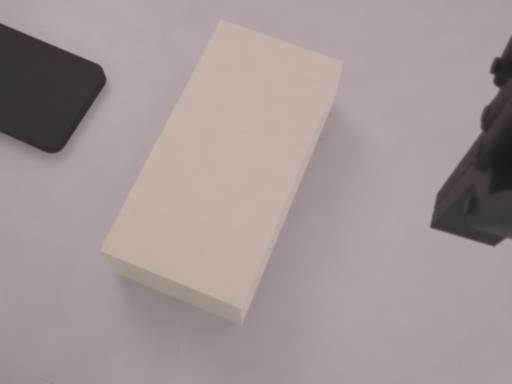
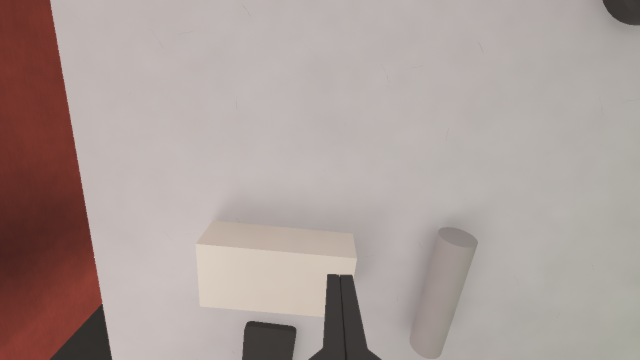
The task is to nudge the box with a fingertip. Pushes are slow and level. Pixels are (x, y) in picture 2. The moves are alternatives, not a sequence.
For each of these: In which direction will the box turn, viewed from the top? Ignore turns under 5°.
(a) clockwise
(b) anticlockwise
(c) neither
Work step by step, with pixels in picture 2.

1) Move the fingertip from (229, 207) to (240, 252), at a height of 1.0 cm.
Center of mass: (278, 268)
Looking along the push, its line passes 4.3 cm right of the center of mass.
Pushing on the right turns it counterclockwise.
Answer: b

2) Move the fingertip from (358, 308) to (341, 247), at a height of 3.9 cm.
Center of mass: (278, 268)
Looking along the push, its line passes 7.5 cm right of the center of mass.
Pushing on the right turns it counterclockwise.
Answer: b
